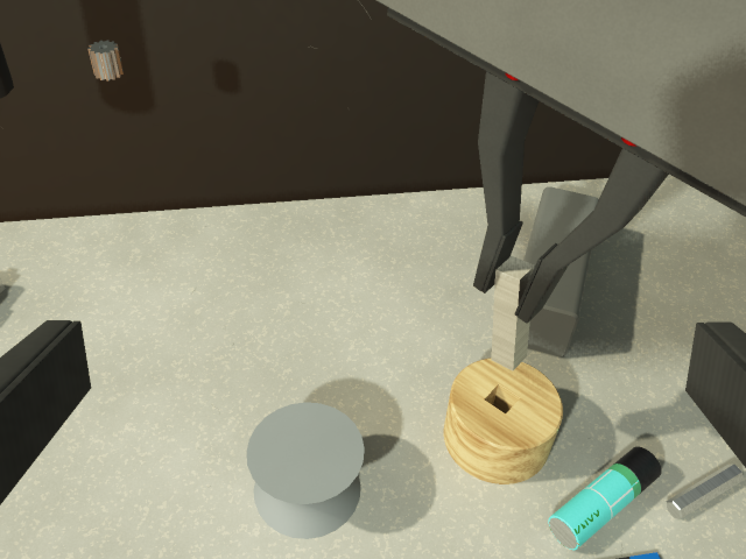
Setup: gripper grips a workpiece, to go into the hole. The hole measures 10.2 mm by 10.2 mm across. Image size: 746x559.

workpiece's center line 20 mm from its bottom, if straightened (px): (518, 321)
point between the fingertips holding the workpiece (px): (507, 296)
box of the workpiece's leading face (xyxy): [491, 345, 526, 371]

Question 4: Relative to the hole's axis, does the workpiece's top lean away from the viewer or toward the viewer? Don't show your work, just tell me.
away

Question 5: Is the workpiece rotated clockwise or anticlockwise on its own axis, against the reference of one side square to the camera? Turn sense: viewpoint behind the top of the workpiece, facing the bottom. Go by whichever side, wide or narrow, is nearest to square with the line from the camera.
clockwise
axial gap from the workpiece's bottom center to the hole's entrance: 28.3 mm
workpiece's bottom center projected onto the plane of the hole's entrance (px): (496, 404)
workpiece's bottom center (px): (509, 358)
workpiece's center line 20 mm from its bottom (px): (511, 317)

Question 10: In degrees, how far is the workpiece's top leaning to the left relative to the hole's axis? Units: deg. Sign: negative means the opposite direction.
8

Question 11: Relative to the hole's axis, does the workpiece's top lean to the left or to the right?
left

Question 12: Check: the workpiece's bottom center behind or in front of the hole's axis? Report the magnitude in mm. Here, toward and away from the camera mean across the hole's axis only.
3.4 mm in front

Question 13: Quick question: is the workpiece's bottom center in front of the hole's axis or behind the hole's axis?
in front
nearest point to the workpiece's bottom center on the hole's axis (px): (514, 352)
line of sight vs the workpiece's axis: 45°
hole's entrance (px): (502, 398)
